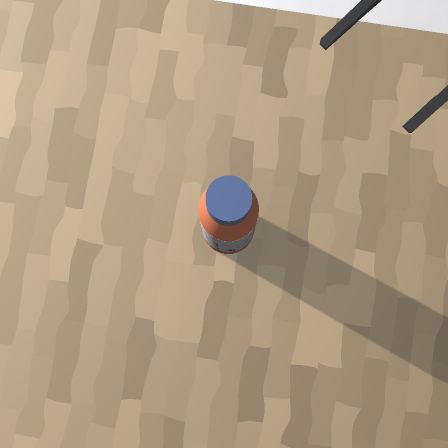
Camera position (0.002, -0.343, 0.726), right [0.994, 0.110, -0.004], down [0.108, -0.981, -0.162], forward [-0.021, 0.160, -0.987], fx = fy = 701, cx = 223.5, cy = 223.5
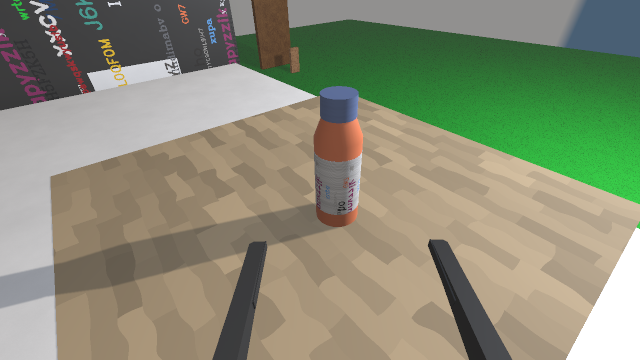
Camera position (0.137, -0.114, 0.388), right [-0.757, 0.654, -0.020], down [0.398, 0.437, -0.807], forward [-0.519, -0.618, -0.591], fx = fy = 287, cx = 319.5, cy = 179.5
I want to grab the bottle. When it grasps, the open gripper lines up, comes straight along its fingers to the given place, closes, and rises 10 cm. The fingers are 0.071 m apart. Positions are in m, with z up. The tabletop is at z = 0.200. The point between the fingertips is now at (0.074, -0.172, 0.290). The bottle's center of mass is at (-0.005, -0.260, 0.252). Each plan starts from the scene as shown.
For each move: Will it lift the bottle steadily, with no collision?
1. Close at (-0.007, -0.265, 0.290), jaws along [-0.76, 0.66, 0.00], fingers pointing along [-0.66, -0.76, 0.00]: Yes.
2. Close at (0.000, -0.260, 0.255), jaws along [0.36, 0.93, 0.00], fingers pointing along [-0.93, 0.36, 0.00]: Yes.
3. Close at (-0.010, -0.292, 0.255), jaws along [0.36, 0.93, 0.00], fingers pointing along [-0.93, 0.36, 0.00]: No.
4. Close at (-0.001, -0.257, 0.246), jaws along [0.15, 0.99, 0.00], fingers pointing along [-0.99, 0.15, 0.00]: Yes.
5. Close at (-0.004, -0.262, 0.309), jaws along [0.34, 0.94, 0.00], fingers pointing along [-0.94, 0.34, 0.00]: Yes.
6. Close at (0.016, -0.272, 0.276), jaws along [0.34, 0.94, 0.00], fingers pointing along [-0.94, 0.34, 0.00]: No.
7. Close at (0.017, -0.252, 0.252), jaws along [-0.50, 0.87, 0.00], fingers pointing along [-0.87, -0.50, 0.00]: No.
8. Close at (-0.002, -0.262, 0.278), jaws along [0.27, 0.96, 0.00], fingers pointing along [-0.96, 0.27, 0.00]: Yes.
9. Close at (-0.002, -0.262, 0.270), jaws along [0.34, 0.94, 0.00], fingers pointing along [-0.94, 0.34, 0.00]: Yes.
